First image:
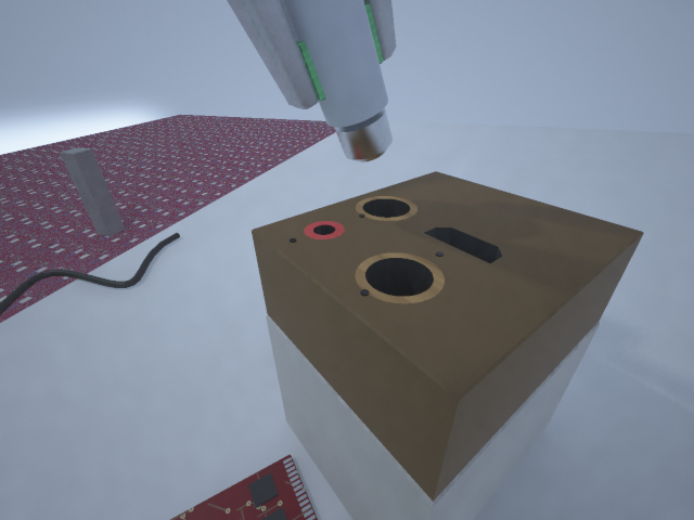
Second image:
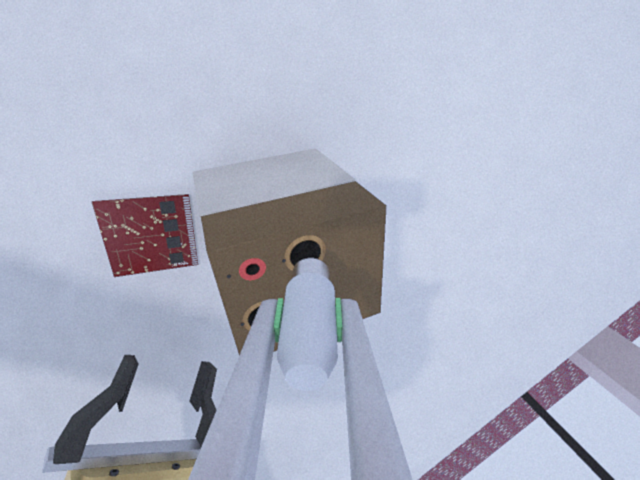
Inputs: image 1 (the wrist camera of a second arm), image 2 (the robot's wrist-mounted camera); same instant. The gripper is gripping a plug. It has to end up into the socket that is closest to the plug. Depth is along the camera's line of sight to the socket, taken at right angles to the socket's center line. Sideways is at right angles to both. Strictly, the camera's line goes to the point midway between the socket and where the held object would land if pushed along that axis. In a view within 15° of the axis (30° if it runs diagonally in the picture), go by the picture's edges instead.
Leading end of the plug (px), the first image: (370, 152)
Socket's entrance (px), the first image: (386, 207)
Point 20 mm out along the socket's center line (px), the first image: (389, 148)
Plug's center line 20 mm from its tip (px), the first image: (350, 89)
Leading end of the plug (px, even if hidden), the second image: (311, 270)
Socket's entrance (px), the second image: (305, 254)
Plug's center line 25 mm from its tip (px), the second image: (309, 312)
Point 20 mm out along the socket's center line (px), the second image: (320, 278)
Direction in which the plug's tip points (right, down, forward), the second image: [0.00, -0.51, 0.86]
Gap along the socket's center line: 18.5 mm
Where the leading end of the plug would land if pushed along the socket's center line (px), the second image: (297, 247)
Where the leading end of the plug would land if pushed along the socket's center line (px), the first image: (369, 205)
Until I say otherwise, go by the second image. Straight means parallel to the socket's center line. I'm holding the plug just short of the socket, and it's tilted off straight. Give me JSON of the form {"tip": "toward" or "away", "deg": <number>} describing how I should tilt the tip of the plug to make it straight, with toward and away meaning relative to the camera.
{"tip": "toward", "deg": 10}
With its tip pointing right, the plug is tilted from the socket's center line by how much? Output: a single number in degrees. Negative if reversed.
20
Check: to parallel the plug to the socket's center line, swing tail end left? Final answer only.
No
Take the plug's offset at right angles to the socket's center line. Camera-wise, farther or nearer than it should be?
Nearer
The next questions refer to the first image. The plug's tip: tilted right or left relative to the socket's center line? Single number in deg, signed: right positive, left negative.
17
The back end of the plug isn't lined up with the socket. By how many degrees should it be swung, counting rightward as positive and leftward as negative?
+17°
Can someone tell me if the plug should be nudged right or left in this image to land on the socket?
It should be nudged right.
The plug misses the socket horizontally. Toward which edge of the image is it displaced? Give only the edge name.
left
